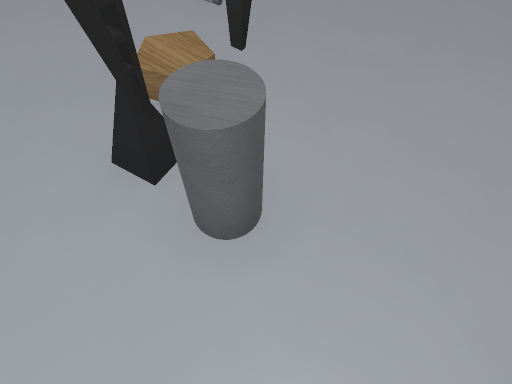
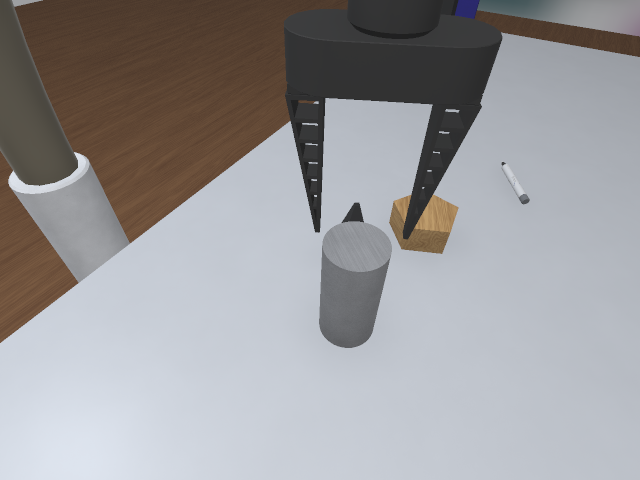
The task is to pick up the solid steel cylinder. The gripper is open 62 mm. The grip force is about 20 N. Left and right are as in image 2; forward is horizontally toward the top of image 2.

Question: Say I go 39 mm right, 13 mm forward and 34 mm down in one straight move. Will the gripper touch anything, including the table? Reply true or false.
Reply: true
